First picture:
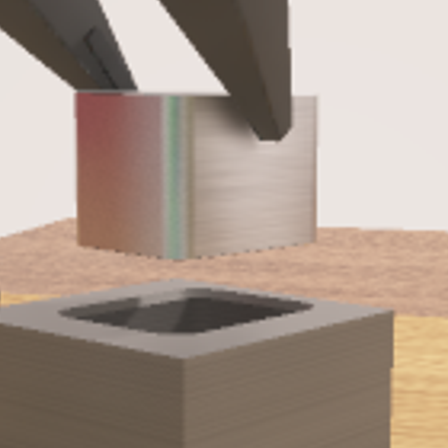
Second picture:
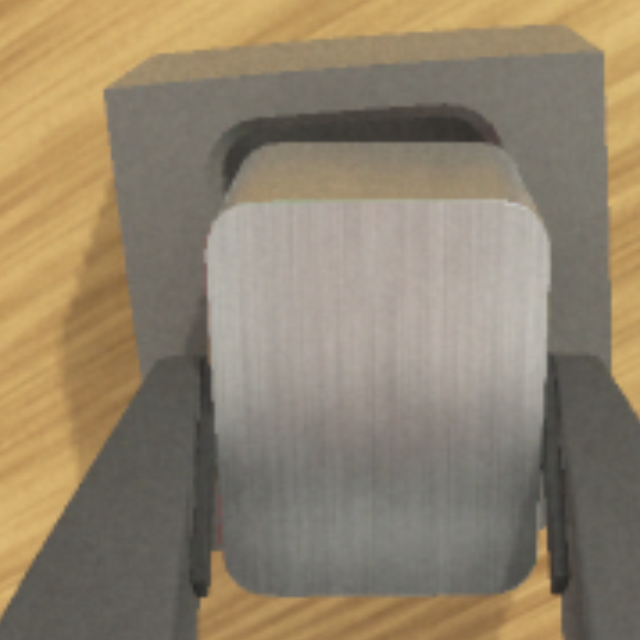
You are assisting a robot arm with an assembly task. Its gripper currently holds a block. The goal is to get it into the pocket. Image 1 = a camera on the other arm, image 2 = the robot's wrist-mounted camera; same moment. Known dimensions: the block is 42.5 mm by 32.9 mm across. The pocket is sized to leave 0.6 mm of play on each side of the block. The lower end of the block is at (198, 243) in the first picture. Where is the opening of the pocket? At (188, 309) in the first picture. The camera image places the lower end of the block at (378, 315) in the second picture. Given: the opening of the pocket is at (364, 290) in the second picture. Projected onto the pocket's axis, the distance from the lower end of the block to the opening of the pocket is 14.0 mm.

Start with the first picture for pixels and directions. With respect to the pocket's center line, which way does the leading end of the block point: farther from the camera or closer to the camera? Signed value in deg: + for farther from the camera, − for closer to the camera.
0
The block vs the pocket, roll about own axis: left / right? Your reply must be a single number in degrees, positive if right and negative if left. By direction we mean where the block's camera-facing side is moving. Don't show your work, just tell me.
-4
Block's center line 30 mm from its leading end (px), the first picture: (198, 96)
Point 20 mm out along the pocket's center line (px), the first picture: (189, 214)
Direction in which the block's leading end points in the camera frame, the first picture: [-0.01, 0.98, 0.19]
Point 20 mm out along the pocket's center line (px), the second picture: (362, 339)
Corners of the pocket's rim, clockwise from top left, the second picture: (216, 136), (487, 116), (503, 435), (252, 453)
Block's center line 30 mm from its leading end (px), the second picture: (378, 408)
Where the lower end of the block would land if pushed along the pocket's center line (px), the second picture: (378, 283)
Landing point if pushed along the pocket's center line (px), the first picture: (198, 309)
